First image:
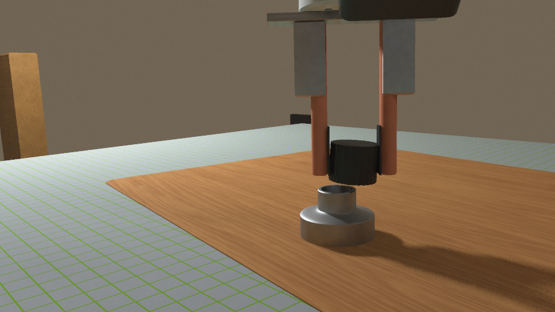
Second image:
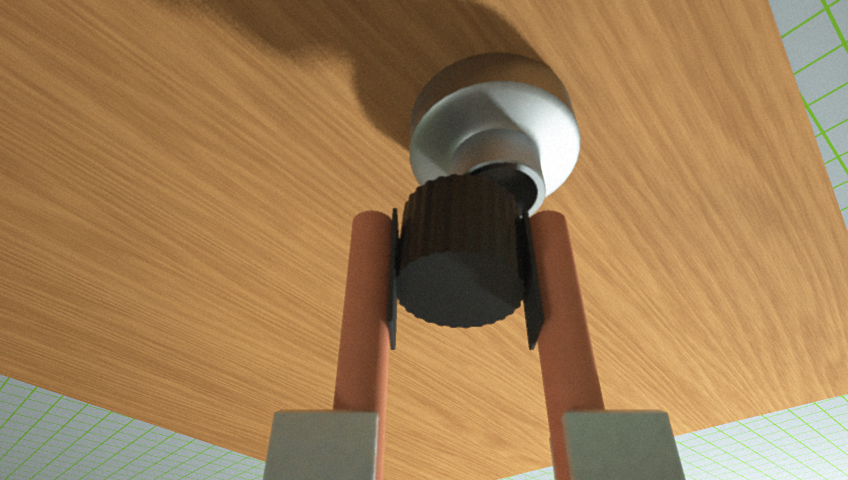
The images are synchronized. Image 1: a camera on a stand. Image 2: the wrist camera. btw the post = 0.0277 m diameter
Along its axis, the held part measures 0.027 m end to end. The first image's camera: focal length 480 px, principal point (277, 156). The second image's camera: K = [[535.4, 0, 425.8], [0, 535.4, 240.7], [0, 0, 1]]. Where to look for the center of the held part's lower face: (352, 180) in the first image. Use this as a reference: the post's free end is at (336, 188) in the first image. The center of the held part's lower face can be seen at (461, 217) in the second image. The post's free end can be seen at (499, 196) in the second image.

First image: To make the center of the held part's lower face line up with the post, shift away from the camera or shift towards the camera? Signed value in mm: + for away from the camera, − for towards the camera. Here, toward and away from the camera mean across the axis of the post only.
-3.6
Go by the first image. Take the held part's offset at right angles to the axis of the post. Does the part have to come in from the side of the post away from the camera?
Yes
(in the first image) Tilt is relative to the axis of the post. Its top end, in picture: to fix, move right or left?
left
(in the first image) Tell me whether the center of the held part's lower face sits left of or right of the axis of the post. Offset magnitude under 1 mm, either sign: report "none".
right
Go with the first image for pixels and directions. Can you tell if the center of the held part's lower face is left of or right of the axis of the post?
right
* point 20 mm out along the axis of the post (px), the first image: (336, 161)
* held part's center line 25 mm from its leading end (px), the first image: (354, 145)
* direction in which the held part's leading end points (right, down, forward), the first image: [-0.04, 0.98, 0.17]
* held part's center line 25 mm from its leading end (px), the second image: (459, 286)
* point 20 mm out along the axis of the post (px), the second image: (505, 248)
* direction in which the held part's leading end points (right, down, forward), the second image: [0.07, -0.75, 0.65]
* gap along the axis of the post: 5.7 mm
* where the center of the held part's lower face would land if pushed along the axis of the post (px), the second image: (460, 203)
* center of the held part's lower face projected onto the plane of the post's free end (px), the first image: (352, 187)
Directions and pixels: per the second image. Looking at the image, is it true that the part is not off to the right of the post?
Yes
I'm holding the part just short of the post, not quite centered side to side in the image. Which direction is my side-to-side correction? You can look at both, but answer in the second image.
Rightward.
